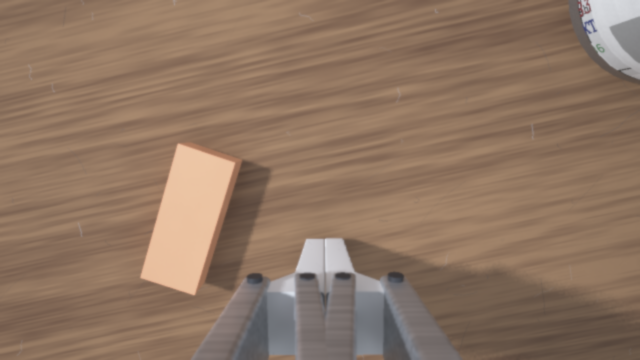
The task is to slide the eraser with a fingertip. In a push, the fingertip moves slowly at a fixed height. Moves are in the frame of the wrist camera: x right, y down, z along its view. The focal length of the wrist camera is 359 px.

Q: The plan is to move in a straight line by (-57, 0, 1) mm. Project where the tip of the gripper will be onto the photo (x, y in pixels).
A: (187, 260)

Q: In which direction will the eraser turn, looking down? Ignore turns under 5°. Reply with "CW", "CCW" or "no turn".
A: CW
